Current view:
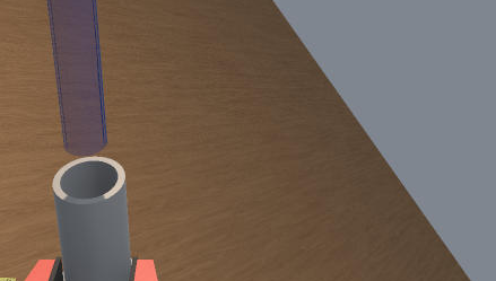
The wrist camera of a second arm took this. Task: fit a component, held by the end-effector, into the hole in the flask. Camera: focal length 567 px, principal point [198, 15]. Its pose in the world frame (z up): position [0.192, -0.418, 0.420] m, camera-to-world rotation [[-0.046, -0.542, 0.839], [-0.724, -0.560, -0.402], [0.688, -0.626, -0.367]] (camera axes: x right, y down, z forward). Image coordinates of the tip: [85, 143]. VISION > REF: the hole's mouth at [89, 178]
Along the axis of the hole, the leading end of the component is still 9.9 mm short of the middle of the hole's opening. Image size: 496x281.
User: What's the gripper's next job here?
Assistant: It's lined up and straight, so slide it straight in.
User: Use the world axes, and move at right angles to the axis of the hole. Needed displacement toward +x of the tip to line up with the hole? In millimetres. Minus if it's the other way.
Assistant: 0.0
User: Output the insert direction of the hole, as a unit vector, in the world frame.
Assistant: [-0.16, -0.67, -0.72]
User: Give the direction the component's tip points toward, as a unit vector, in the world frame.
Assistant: [-0.16, -0.67, -0.72]
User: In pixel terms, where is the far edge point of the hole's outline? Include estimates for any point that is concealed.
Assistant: [87, 161]
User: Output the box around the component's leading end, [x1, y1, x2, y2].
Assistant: [64, 130, 107, 156]
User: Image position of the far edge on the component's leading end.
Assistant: [84, 130]
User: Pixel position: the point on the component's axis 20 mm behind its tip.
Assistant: [77, 63]
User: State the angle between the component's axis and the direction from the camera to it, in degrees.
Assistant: 54
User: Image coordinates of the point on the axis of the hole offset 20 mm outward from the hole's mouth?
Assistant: [81, 103]
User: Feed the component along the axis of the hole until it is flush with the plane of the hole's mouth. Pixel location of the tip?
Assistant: [89, 178]
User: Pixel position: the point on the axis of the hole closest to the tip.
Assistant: [85, 143]
